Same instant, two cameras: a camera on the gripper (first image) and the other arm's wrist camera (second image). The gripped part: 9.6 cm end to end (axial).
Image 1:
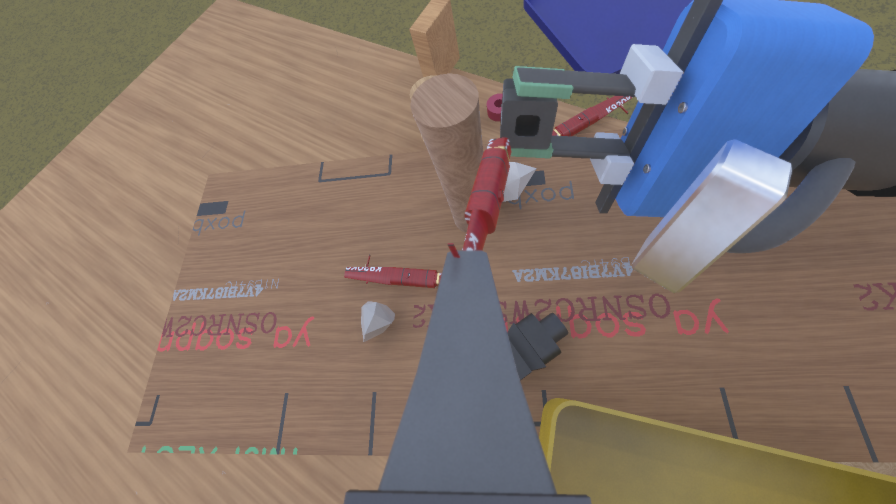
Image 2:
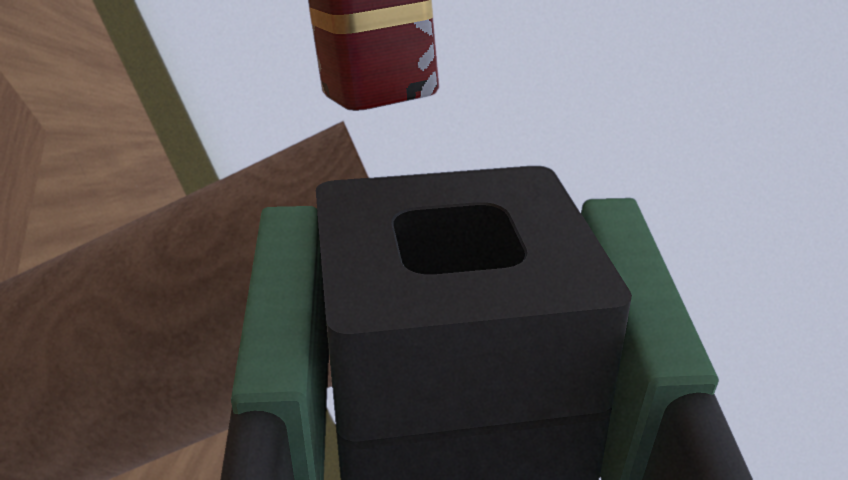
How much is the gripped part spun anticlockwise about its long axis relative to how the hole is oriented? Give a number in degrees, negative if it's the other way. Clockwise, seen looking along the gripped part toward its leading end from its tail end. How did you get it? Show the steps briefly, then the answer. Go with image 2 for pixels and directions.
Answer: Across its leading end, its midline runs from [335, 102] to [422, 84]
Matched to the hole, that would run from [333, 99] to [426, 87]
So it's rolled about 16° anticlockwise
So: 16

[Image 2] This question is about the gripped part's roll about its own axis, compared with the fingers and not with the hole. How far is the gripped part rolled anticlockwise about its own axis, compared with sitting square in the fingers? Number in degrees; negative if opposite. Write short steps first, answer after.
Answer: Across its leading end, its midline runs from [335, 102] to [422, 84]
Square in the fingers, that would run from [333, 99] to [426, 87]
So it's rolled about 15° anticlockwise
So: 15

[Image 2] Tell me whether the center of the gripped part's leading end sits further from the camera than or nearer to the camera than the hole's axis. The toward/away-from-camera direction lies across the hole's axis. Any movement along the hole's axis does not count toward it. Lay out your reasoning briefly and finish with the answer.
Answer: Image 2: leading end at [380, 93], hole at [457, 235]
Image 1: leading end at [500, 146], hole at [527, 126]
Let g be the gap along the axis, d the offset away from image 2's camera, and s the offset to the right in image 2
s ≈ -7.4 mm
In image 2 it looks 14.1 mm out along the axis: 0.84 g + 0.54 d + 0.03 s = 14.1
In image 1 it looks -13.5 mm across the axis (right is positive): -0.95 d + 0.32 s = -13.5
Solving: g = 9.5 mm, d = 11.7 mm
So: Further

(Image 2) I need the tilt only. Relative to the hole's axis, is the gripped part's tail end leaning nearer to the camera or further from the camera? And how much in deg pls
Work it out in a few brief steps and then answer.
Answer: If it were straight, the gripped part would be seen about 68° from end-on
It's seen about 76° from end-on
Its tail end leans 76 - 68 = 8° further from the camera, so its leading end points nearer to the camera
So: Further, 8 degrees

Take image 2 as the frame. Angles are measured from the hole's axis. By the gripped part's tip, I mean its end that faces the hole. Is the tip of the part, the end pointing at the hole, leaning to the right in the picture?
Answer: Yes

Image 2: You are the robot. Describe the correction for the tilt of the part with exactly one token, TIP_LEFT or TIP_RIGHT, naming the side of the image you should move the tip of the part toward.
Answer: TIP_LEFT
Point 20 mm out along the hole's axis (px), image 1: [528, 149]
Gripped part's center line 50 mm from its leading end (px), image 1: [480, 221]
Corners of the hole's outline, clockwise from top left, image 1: [516, 115], [540, 115], [537, 136], [514, 136]
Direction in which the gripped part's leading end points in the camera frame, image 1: [0.24, -0.79, 0.56]
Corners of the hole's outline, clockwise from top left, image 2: [390, 210], [501, 201], [531, 264], [405, 275]
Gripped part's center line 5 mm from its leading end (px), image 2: [373, 43]
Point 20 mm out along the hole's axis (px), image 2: [462, 26]
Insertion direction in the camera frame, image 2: [0.00, 0.84, 0.54]
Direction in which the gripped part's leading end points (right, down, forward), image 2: [0.10, 0.90, 0.42]
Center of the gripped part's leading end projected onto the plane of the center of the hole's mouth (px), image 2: [383, 177]
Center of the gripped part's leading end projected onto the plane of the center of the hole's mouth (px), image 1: [500, 135]

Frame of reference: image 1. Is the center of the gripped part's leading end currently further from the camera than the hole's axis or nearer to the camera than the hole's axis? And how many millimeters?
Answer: Further, 4.2 mm

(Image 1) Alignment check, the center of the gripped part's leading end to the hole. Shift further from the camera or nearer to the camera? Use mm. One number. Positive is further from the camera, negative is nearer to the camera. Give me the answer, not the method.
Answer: -4.2
